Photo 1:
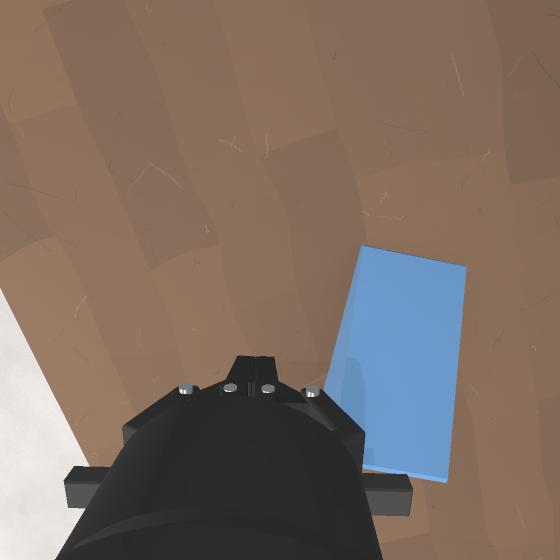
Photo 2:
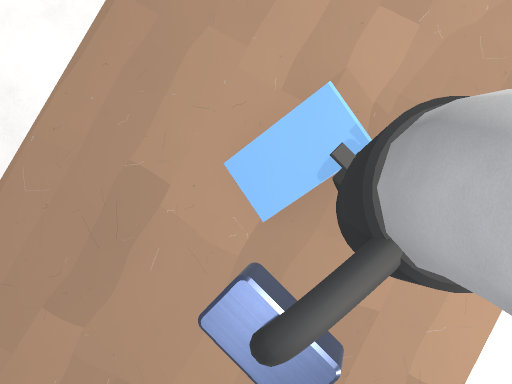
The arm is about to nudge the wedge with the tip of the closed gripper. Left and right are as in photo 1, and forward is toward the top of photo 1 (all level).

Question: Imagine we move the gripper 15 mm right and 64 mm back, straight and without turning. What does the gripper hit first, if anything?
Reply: Nothing

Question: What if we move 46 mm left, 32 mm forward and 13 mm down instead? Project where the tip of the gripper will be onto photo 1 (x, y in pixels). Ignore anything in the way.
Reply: [150, 294]

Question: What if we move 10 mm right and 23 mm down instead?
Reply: [280, 352]

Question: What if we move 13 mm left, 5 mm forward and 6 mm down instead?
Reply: [227, 358]

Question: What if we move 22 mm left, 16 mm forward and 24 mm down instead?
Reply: [213, 319]

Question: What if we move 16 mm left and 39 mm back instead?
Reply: [222, 453]
